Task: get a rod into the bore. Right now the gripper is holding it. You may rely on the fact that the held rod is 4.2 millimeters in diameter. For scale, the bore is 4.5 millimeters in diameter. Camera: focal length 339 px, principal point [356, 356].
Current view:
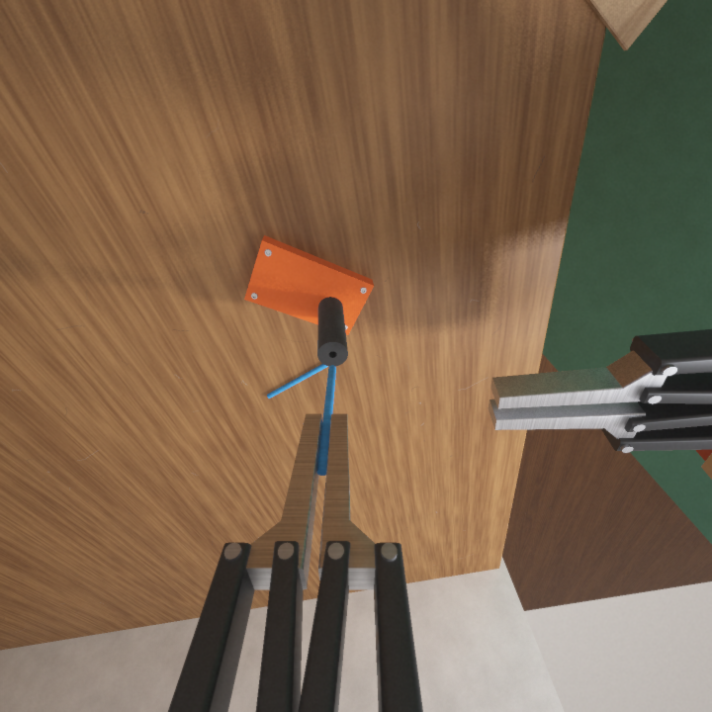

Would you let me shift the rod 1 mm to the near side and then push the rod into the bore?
Not yet. Swing the rod's rear end 5° right and 2° to the far side, pivoting on its tip. Then make that move, and slide it straight in.
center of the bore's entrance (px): [332, 354]
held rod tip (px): [332, 365]
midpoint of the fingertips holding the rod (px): [327, 425]
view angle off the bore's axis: 36°
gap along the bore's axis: 8 mm
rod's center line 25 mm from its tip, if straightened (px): [334, 397]
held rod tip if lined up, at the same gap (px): [333, 363]
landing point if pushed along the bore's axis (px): [332, 356]
